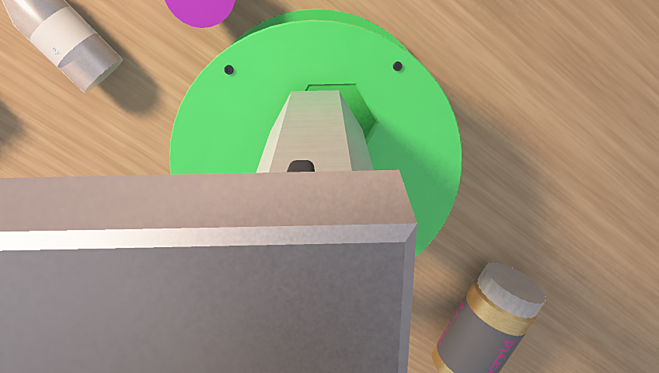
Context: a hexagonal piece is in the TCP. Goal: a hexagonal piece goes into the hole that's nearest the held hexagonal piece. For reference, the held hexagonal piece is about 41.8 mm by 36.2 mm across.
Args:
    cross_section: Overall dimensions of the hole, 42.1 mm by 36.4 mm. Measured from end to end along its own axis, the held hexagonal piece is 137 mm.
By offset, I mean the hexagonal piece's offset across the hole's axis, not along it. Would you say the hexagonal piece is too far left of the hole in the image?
Yes
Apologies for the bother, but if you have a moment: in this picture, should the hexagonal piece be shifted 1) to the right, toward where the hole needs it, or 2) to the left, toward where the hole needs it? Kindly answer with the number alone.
1
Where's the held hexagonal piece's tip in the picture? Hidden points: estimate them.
[316, 129]
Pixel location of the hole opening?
[333, 124]
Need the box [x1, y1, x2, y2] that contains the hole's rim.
[291, 85, 374, 160]
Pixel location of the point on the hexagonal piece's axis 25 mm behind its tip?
[315, 146]
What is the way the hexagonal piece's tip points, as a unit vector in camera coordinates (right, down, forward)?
[-0.01, -0.38, 0.93]
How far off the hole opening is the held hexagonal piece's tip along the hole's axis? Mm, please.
9 mm
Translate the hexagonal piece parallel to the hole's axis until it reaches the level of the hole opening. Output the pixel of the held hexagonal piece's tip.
[316, 123]
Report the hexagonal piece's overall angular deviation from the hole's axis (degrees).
2
